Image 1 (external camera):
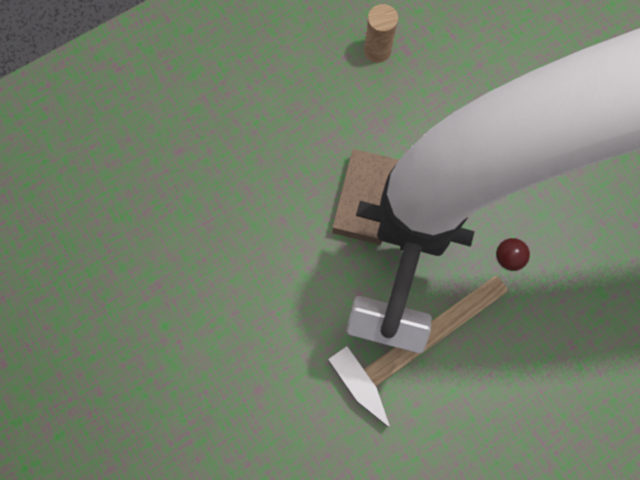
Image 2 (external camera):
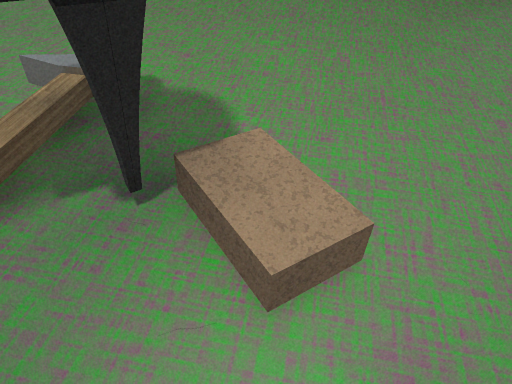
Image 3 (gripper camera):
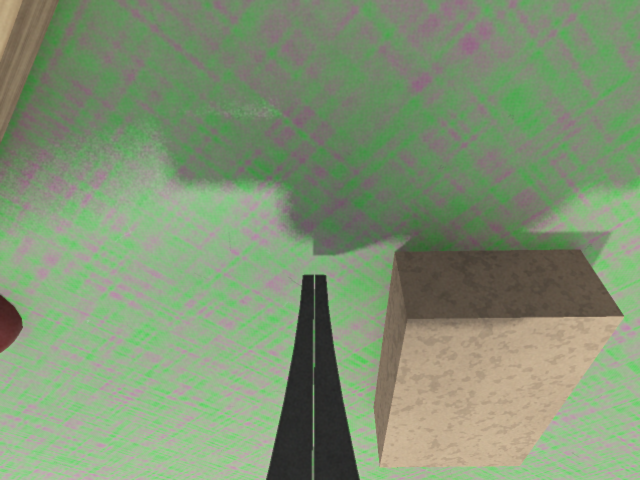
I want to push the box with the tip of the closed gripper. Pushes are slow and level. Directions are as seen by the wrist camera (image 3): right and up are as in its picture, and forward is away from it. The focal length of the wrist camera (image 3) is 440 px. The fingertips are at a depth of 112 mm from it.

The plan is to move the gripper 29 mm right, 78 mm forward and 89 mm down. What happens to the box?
It slides along with almost no turn.

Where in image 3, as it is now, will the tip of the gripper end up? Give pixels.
[382, 470]
